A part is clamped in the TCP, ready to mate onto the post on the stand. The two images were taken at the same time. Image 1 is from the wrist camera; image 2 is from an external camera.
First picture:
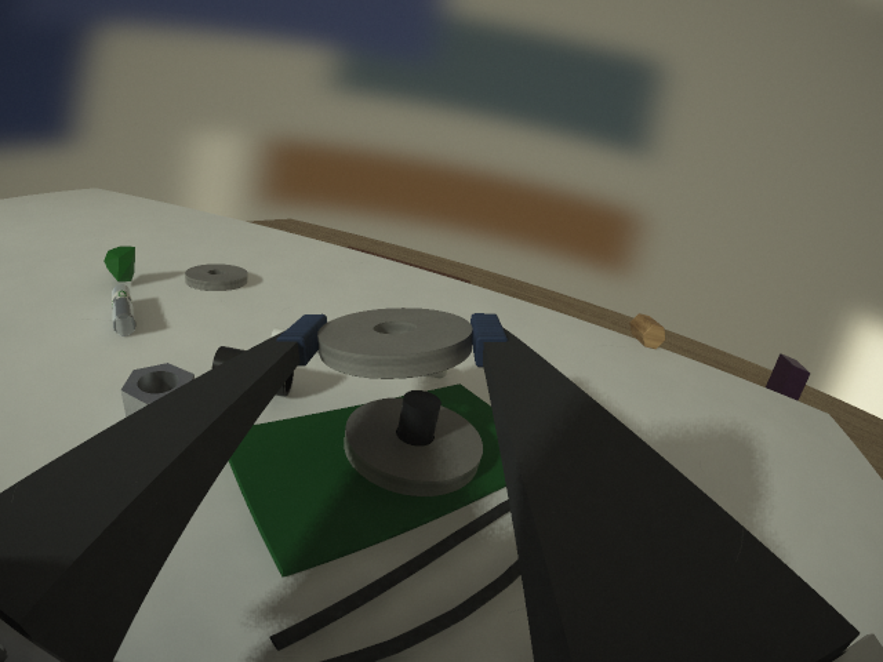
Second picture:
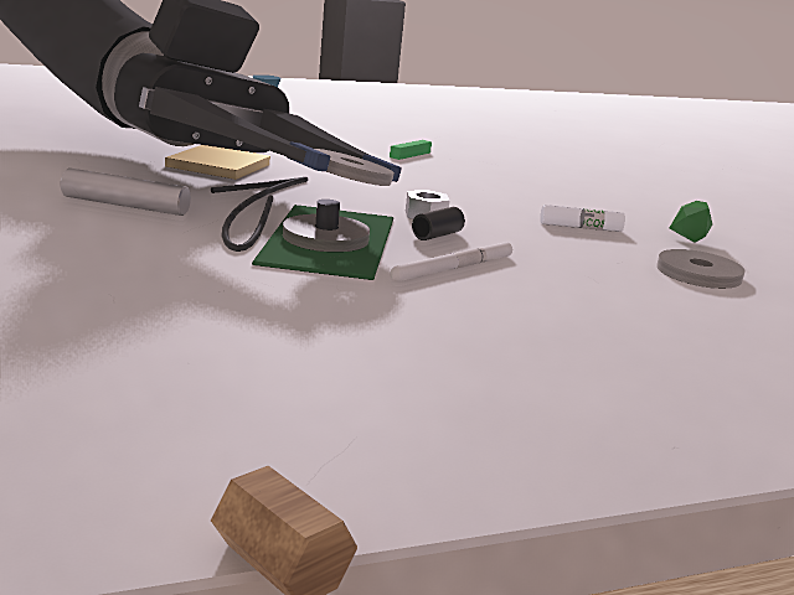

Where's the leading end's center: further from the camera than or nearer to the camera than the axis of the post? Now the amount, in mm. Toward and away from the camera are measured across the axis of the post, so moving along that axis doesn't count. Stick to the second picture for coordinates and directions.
6.5 mm further
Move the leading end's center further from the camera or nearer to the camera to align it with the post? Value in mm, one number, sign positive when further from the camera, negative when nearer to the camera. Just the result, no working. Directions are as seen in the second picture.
-6.5
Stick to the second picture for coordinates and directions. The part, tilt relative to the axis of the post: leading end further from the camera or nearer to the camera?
Nearer
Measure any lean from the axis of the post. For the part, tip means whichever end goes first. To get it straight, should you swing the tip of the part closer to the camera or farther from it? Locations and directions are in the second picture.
farther
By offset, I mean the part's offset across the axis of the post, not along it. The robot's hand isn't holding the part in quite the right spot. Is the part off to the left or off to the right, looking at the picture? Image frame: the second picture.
It's off to the right.
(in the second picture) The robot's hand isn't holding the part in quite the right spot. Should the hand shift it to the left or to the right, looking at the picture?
It should shift it to the left.
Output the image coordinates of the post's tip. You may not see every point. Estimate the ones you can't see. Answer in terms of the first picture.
(422, 399)
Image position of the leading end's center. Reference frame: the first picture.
(395, 348)
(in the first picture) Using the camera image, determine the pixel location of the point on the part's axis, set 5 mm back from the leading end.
(395, 333)
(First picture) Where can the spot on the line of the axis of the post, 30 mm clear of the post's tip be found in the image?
(440, 315)
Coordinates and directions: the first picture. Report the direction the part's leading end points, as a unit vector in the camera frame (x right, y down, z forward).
[0.00, 0.95, 0.32]
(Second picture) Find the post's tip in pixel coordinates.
(328, 202)
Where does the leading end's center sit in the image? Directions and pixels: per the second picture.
(348, 173)
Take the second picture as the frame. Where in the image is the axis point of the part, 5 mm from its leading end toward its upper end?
(351, 164)
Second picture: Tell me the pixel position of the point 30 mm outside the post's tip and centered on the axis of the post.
(332, 148)
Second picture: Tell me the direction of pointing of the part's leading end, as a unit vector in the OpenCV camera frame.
[-0.27, 0.93, 0.24]
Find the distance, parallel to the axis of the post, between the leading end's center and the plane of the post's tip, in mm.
15.8 mm
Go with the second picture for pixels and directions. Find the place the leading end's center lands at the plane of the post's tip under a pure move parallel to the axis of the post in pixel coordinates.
(346, 200)
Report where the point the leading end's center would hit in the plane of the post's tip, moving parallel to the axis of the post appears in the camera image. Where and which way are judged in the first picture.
(388, 390)
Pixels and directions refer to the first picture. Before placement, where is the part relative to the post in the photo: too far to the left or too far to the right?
It's too far to the left.
